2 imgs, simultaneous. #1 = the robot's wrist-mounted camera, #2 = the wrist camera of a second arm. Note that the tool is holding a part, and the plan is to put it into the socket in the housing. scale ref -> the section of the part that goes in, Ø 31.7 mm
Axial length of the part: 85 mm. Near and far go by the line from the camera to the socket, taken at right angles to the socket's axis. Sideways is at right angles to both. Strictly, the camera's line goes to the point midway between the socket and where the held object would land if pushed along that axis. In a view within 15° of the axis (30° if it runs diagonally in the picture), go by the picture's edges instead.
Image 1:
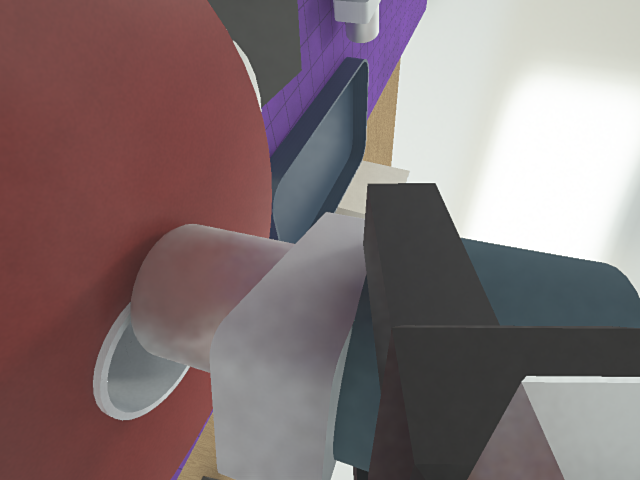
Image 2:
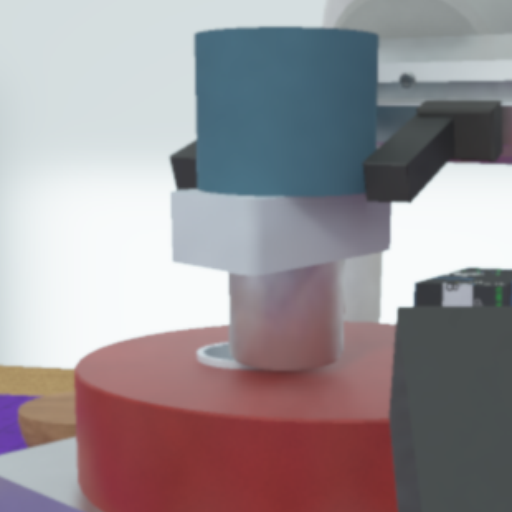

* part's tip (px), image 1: (177, 287)
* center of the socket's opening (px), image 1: (162, 346)
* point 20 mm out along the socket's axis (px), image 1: (231, 376)
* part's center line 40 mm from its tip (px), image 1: (338, 328)
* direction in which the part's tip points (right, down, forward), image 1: [-0.95, -0.19, 0.26]
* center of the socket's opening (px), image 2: (257, 351)
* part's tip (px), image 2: (286, 354)
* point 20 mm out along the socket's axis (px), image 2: (257, 283)
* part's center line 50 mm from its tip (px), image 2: (286, 173)
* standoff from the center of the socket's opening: 1.5 mm
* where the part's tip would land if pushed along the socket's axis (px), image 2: (286, 360)
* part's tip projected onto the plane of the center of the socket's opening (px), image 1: (172, 285)
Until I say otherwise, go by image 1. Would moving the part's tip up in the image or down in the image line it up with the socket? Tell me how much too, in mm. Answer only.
down, 14.0 mm
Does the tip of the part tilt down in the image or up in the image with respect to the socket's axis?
down
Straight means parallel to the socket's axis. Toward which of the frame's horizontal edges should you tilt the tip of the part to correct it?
Toward the top edge
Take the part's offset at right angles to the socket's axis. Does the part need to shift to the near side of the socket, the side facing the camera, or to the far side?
far
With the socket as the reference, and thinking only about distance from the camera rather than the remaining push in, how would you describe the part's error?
Closer to the camera than the target
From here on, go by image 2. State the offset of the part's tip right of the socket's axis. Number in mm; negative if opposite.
8.1
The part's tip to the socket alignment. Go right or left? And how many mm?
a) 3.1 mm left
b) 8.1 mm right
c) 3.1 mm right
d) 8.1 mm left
d
